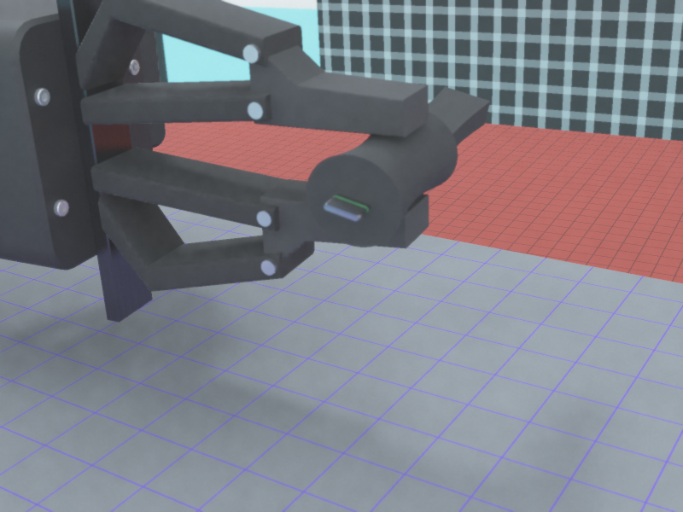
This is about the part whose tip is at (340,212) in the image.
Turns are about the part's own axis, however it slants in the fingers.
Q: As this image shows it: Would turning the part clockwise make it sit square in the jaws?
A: No
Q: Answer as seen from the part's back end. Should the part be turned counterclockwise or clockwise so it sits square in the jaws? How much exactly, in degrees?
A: 14 degrees clockwise
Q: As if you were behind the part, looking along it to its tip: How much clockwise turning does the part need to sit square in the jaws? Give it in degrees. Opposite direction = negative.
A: 14
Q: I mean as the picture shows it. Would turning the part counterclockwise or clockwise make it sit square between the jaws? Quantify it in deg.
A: 14 degrees counterclockwise
